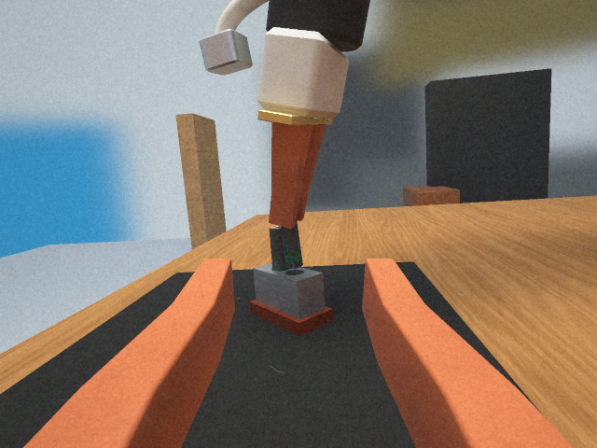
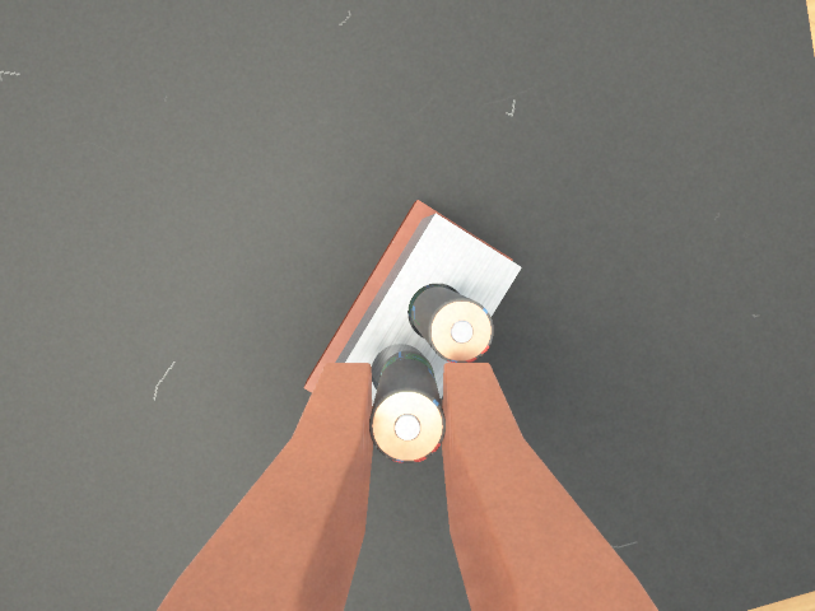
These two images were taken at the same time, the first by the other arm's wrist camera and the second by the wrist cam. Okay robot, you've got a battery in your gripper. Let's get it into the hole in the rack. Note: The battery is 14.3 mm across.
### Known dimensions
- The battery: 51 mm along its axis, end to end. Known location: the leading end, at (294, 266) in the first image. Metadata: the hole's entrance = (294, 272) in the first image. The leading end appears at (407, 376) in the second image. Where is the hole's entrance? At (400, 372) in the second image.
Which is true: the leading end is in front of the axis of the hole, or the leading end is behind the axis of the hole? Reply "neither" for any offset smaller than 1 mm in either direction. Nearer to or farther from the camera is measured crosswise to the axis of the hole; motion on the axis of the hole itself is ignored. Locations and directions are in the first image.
behind
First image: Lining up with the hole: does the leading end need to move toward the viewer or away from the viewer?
toward
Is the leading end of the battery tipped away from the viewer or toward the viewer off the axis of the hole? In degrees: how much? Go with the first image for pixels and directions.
4.2 degrees away
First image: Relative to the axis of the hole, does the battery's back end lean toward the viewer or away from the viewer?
toward
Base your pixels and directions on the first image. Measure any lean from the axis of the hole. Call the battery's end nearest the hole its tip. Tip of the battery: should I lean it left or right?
Left.
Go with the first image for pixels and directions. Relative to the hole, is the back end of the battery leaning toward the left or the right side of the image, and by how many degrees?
Toward the left side, 3.7 degrees
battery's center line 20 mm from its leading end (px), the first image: (291, 243)
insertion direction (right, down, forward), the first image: [0.07, 0.99, 0.15]
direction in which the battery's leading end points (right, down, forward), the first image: [0.13, 0.97, 0.22]
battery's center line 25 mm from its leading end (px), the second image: (407, 397)
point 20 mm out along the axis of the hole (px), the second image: (406, 390)
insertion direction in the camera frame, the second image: [-0.09, -0.10, 0.99]
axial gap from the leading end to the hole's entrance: 5 mm
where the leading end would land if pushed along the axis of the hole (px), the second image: (405, 372)
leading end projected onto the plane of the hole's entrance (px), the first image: (295, 271)
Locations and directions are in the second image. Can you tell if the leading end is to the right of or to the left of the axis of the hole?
right
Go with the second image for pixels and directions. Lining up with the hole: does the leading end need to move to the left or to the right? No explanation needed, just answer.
left
